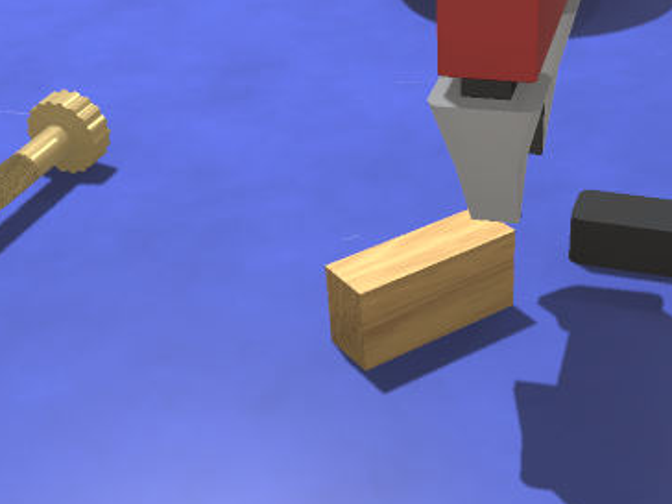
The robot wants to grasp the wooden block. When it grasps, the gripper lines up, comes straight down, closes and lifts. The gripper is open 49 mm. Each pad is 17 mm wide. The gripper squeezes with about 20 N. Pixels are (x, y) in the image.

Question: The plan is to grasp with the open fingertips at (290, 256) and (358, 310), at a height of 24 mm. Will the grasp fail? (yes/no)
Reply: yes
